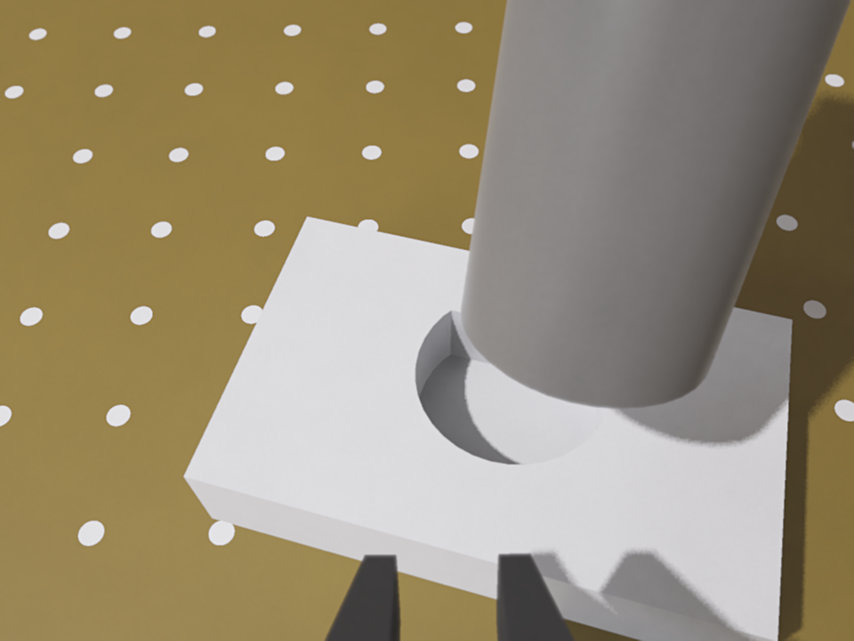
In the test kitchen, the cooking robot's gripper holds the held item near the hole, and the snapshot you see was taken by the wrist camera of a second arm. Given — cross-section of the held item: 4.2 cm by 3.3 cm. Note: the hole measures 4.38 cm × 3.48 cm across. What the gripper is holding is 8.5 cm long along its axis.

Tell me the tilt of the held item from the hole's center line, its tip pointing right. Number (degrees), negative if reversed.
-1
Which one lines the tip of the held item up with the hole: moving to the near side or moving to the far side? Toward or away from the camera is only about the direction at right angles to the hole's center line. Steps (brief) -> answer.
Tip at [583, 331], hole at [513, 373]
Gap along the axis ≈ 41.5 mm
Pushed straight in, it lands at [554, 437]
Its miss has a component of 54.0 px to the near side
Scale that way ≈ 4.06 px/mm
Offset = 54.0 / 4.06 = 13.3 mm
Answer: far side
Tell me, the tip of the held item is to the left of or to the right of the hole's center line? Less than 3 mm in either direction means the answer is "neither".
right
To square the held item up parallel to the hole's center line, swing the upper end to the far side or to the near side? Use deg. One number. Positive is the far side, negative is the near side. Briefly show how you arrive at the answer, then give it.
Tip at [583, 331]
30 mm back along its center line: [626, 166]
If it were straight, that would be at [615, 213]
The difference has a component of 60.6 px to the far side
At about 5.15 px/mm, that's 60.6 / 5.15 = 11.8 mm
Its upper end leans asin(11.8 / 30) = 23° that way, so its tip points to the near side
Answer: -23
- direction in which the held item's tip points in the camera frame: [-0.10, 0.82, 0.57]
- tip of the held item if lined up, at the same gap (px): [530, 258]
